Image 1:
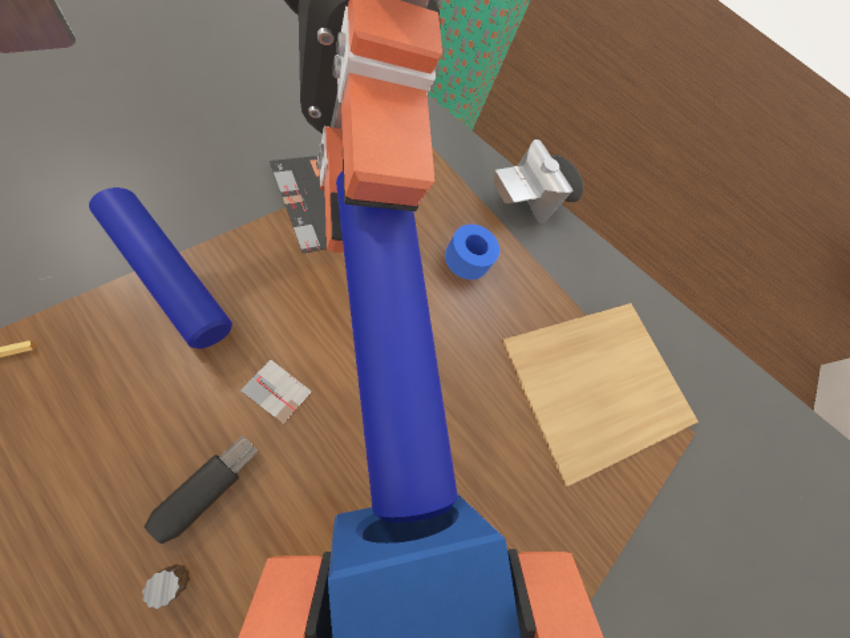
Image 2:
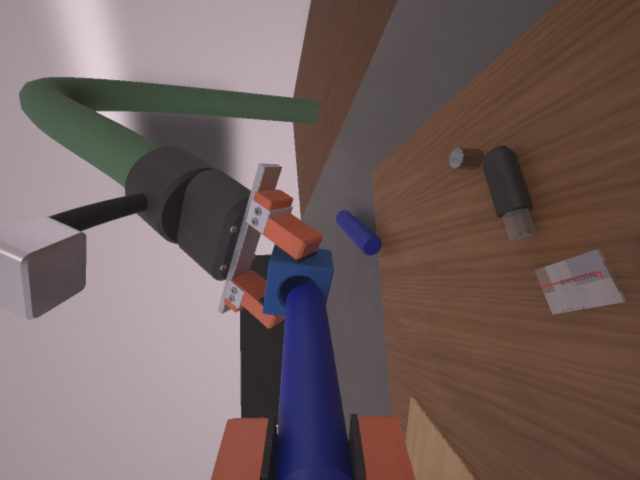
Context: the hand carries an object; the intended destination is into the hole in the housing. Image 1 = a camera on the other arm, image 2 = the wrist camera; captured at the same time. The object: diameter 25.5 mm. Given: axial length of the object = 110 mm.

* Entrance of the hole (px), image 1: [407, 520]
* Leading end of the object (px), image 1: [416, 509]
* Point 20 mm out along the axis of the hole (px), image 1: [399, 446]
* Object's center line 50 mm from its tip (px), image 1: [394, 344]
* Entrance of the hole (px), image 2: [299, 294]
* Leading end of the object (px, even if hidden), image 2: [305, 300]
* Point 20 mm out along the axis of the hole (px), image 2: [297, 312]
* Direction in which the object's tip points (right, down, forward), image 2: [-0.07, -0.35, 0.93]
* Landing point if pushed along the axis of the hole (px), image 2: [305, 299]
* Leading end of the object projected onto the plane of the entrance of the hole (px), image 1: [416, 512]

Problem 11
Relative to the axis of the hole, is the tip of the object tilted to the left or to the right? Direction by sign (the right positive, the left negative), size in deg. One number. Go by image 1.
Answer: 1

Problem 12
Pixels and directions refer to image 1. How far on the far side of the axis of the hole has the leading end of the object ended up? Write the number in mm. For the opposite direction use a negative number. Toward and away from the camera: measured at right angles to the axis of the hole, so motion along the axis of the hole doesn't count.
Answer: 5.4

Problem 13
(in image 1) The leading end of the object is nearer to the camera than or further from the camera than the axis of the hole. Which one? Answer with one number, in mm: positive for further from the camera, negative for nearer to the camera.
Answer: 5.4

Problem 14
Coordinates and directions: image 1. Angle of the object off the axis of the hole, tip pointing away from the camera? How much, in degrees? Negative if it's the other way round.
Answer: -3
